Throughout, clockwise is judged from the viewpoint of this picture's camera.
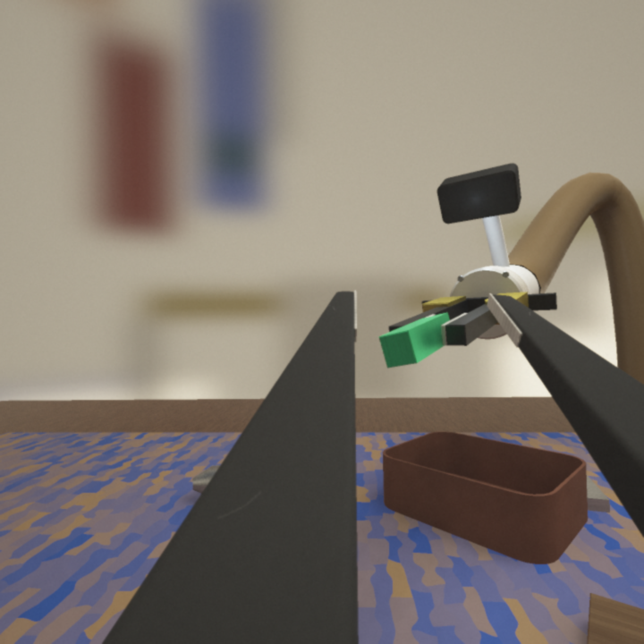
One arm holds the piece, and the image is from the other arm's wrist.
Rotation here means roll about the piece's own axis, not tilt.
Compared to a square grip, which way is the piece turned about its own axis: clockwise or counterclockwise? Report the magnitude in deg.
counterclockwise, 11 degrees
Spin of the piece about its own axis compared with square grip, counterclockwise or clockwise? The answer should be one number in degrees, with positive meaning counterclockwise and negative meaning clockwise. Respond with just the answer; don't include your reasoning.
11
